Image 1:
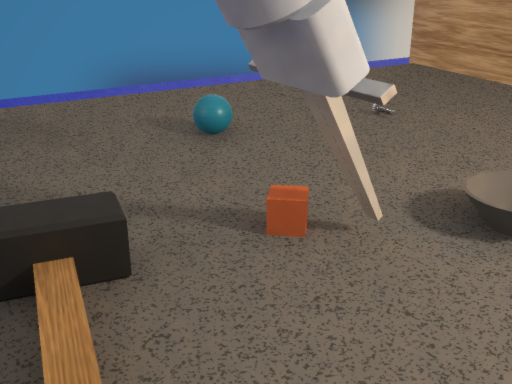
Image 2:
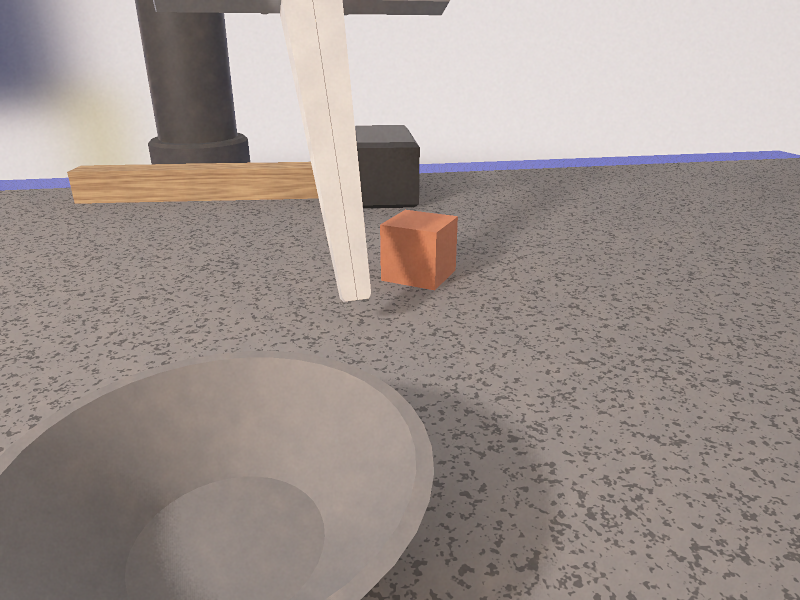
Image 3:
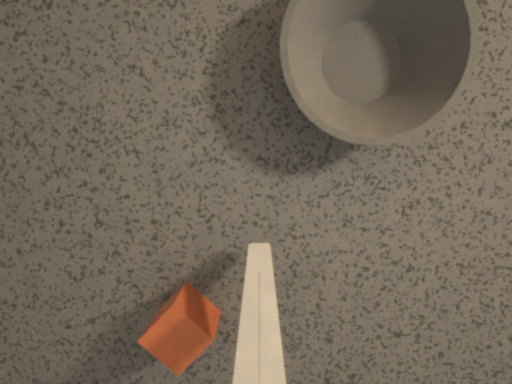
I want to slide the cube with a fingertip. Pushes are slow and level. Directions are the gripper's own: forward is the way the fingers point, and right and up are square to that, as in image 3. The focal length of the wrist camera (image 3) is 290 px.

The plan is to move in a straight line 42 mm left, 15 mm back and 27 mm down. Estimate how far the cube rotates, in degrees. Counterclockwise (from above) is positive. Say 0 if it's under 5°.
27

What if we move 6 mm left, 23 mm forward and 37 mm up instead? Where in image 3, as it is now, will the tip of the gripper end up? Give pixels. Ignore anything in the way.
[247, 163]
